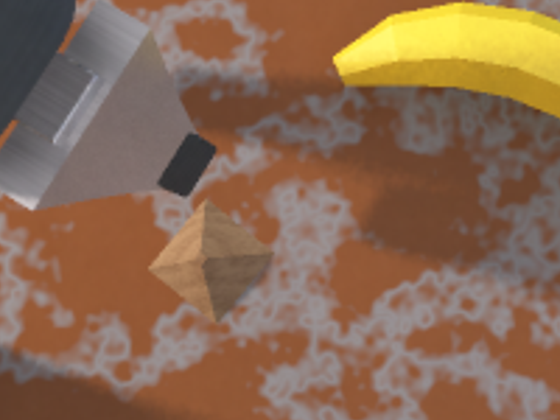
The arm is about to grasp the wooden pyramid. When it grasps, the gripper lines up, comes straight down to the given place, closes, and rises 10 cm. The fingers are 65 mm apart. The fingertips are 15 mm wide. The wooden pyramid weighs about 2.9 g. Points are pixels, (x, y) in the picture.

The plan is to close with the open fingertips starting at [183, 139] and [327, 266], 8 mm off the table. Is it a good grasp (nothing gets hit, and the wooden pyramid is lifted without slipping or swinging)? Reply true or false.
false
